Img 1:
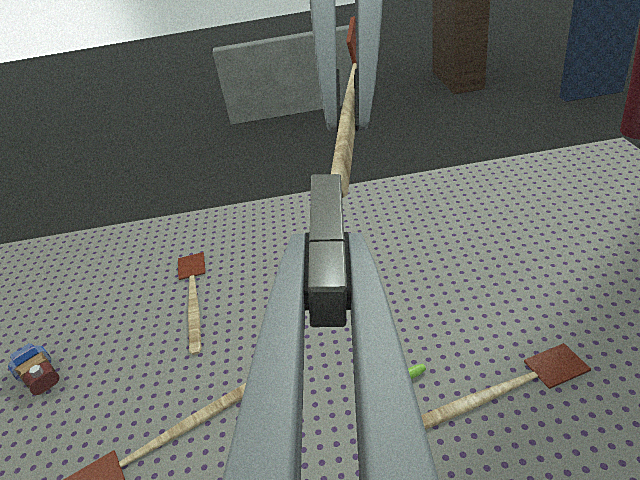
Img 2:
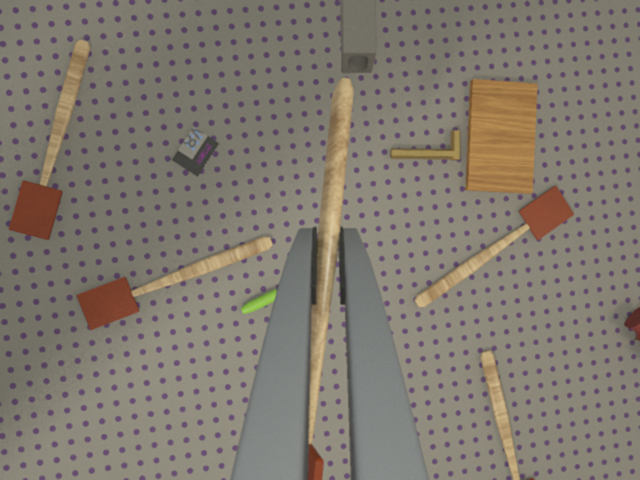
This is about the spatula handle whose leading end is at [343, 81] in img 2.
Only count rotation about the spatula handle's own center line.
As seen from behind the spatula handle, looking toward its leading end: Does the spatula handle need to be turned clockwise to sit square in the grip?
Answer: no

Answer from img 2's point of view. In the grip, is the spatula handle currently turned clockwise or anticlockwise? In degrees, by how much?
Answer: clockwise, 17°

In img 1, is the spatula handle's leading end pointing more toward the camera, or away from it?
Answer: toward

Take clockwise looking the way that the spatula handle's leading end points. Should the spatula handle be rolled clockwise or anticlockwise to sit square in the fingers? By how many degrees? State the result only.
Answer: anticlockwise, 17°
